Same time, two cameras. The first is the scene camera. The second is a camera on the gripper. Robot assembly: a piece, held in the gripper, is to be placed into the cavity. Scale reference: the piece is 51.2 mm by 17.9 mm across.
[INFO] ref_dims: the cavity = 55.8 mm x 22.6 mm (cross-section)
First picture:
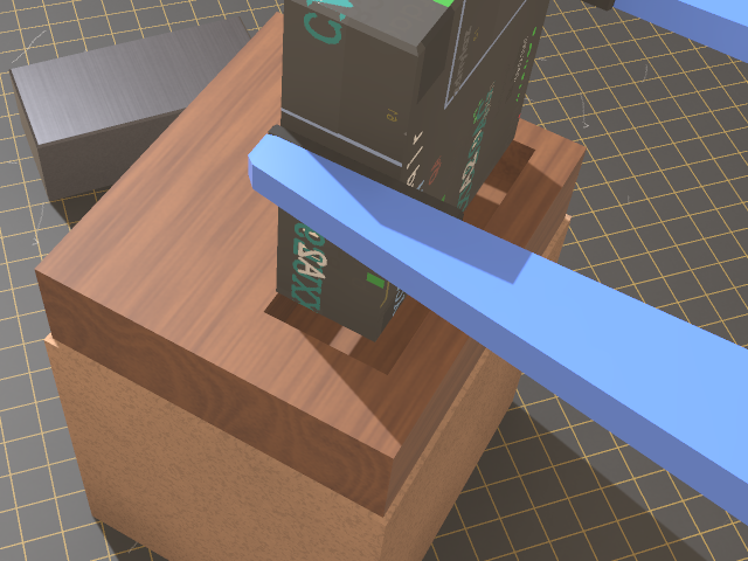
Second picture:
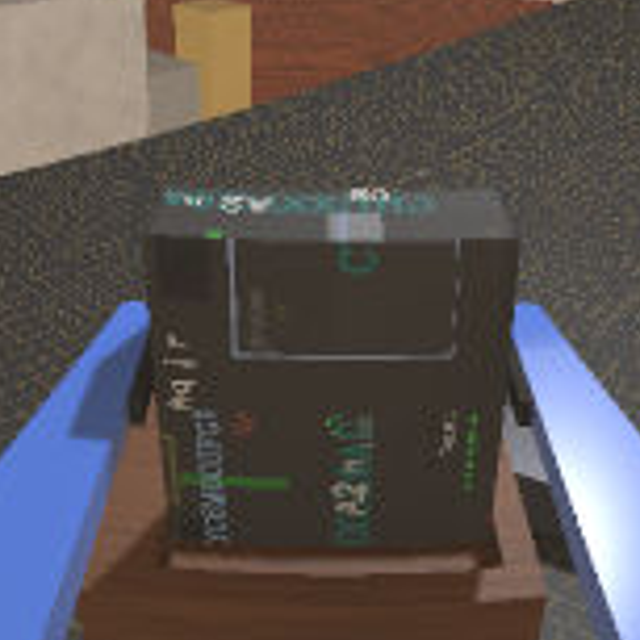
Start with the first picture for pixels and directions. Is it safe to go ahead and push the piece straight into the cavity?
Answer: Yes. It's lined up and straight, so guide it straight in.
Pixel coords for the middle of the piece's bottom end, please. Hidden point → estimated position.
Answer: (401, 212)
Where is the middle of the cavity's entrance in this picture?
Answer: (408, 225)
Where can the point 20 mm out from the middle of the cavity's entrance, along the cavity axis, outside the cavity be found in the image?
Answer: (420, 145)
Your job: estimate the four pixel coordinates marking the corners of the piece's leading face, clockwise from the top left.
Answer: (426, 104), (508, 141), (373, 339), (281, 293)
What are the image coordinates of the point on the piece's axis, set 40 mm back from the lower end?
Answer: (430, 32)
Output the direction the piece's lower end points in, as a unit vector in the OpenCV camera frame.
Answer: [-0.08, 0.59, 0.80]
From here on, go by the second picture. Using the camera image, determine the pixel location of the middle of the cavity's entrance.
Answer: (329, 529)
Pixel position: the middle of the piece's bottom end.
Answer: (329, 514)
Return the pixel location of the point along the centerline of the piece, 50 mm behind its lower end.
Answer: (330, 278)
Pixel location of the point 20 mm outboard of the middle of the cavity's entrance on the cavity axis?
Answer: (329, 446)
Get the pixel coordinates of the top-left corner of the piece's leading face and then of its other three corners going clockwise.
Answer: (188, 478), (471, 480), (483, 541), (176, 539)
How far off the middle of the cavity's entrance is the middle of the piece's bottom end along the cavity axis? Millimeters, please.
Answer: 2.6 mm
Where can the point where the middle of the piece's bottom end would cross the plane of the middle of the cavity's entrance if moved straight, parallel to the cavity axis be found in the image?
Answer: (329, 524)
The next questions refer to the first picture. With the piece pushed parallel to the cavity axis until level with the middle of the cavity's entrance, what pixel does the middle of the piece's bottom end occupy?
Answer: (400, 222)
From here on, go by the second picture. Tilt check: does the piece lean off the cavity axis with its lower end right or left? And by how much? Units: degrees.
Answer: 0°
